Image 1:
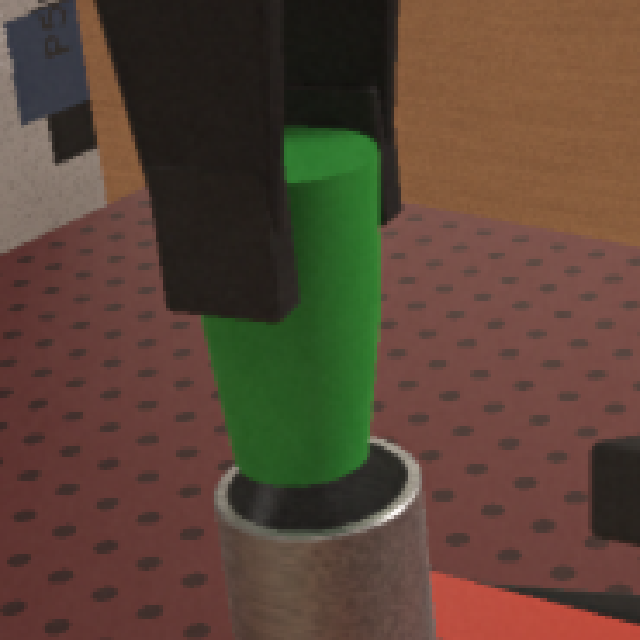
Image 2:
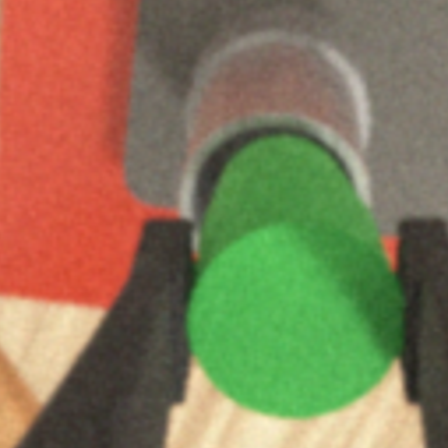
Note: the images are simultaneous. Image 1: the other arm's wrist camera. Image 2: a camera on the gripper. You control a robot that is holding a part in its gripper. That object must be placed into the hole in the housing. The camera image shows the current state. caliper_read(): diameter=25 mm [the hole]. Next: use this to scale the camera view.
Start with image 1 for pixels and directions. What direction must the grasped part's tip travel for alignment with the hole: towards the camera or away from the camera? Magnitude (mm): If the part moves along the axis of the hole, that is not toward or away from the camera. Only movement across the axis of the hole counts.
Towards, 2.3 mm
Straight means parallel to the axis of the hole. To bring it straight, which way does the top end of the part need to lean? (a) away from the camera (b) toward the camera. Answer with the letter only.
b
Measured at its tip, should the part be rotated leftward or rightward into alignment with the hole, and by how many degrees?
Rightward, 2°
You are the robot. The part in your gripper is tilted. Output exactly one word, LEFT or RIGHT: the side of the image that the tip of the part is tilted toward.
LEFT
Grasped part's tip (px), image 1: (301, 454)
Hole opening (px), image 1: (317, 482)
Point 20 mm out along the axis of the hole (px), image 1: (302, 351)
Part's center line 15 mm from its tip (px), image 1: (294, 354)
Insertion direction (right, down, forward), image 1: [0.08, 0.94, 0.34]
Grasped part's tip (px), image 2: (281, 196)
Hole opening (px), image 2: (274, 205)
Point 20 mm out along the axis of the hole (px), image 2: (272, 255)
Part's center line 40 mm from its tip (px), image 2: (296, 312)
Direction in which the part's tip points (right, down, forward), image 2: [-0.05, -0.41, 0.91]
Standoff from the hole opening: 3.4 mm
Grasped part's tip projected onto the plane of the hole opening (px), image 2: (281, 189)
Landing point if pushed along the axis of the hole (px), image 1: (304, 476)
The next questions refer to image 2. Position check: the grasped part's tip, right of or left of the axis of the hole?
Right
